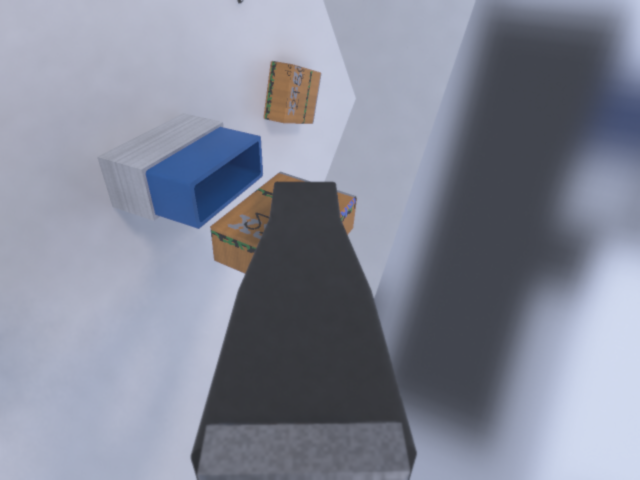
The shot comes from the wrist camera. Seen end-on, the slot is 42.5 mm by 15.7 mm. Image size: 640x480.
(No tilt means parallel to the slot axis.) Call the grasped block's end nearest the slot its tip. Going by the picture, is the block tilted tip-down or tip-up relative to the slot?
tip-up
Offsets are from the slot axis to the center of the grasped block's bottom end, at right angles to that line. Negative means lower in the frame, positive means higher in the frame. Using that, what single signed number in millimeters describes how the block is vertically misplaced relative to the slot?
-10 mm
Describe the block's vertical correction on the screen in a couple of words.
Move it up
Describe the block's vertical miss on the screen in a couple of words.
Too far down
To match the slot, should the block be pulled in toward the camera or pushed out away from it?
Pushed out
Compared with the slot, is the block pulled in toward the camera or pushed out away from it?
Pulled in
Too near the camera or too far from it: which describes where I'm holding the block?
Too near the camera.
